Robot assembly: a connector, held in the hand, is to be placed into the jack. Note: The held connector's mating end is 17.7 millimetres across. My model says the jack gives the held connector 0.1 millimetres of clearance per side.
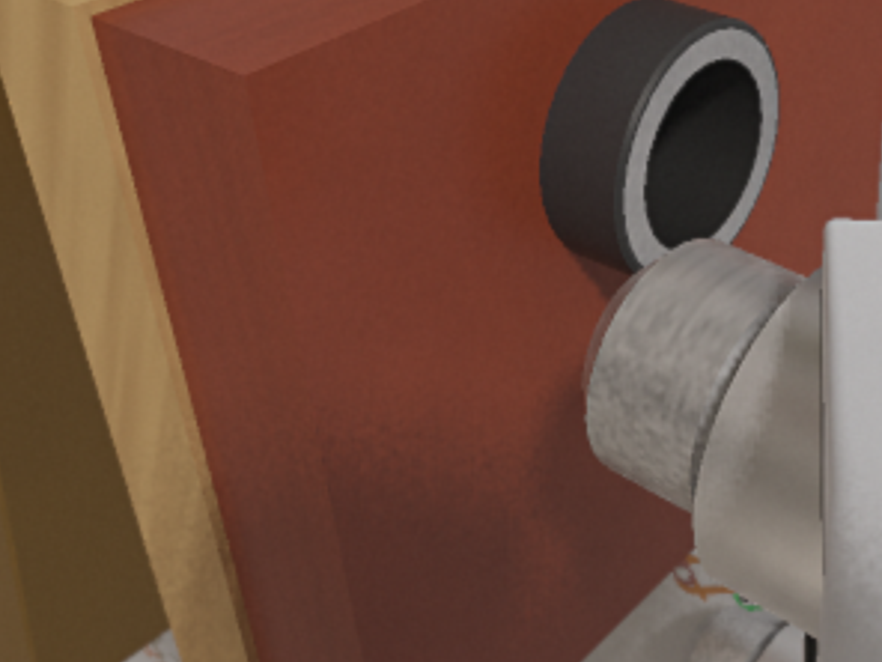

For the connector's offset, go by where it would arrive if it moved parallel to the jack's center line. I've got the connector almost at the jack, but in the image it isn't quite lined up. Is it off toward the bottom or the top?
bottom

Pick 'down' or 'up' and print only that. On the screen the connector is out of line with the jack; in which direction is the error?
down

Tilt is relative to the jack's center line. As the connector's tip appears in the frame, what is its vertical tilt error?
Tip tilted up

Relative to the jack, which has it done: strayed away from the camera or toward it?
toward

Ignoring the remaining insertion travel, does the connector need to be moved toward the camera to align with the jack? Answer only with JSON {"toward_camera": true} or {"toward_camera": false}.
{"toward_camera": false}

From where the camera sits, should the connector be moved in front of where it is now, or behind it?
behind
